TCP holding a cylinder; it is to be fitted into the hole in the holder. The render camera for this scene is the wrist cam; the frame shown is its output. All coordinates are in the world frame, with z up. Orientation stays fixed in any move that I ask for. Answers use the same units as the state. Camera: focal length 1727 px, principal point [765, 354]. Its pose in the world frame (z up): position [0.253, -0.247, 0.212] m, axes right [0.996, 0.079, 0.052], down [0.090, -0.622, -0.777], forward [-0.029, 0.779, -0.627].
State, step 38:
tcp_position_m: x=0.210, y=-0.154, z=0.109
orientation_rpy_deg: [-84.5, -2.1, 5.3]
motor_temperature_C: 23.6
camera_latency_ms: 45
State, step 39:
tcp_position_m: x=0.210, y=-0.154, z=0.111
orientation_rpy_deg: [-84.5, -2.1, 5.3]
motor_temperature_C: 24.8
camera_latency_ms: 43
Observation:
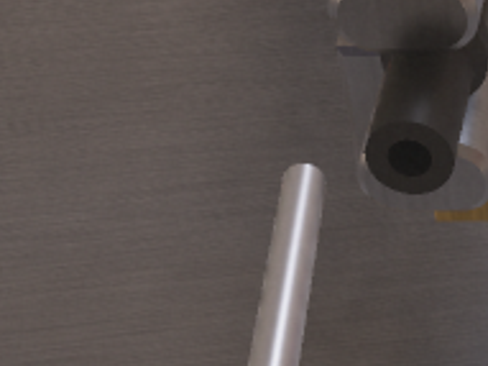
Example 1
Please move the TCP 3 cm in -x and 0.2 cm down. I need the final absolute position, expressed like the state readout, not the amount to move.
x=0.180, y=-0.154, z=0.109
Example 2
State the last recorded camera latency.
43 ms
